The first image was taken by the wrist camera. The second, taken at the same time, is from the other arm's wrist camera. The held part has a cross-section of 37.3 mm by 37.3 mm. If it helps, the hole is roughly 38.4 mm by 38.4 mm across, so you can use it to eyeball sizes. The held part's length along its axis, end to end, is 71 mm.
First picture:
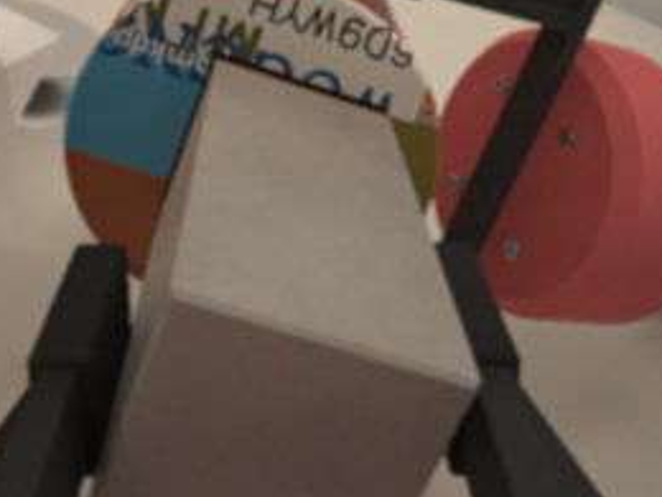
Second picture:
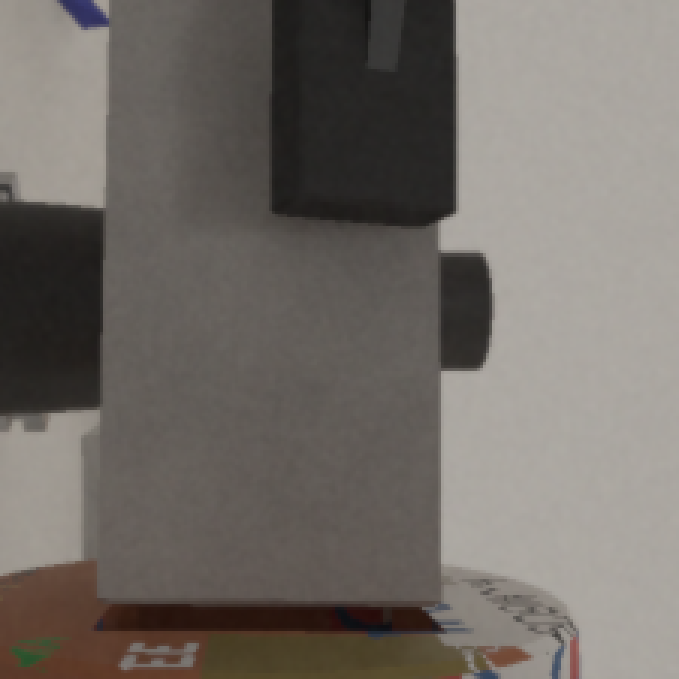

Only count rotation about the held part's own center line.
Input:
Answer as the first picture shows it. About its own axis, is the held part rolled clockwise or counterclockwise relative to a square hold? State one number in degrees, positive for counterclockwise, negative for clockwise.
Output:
-20
